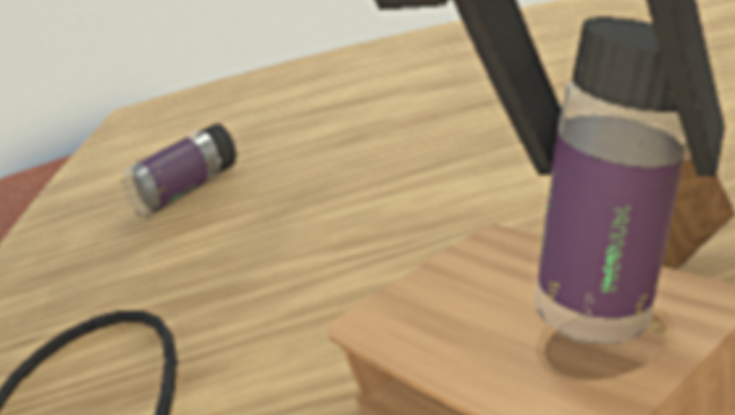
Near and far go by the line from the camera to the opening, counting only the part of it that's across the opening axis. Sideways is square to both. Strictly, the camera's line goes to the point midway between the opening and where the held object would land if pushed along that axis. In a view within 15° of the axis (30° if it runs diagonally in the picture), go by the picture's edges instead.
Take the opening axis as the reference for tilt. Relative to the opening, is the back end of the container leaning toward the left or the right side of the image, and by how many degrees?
Toward the right side, 19 degrees
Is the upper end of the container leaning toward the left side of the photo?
No
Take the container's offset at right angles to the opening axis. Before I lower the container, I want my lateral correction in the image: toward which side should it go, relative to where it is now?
The right.
